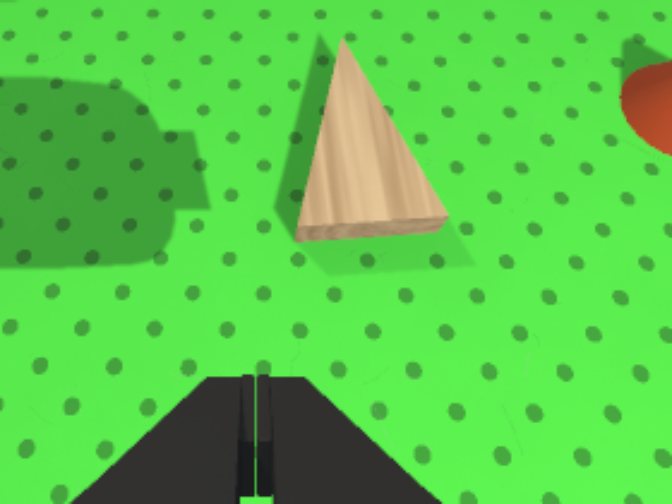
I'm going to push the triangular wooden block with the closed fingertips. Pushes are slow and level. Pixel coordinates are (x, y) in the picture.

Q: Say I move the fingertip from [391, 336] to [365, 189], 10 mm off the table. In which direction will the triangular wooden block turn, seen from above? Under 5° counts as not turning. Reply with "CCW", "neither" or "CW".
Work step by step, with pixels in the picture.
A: In the picture, it goes mostly up.
The center of mass is at [358, 163].
The push's line passes through the center of mass.
Pushing up, through the center of mass, slides it with almost no turn.
Answer: neither
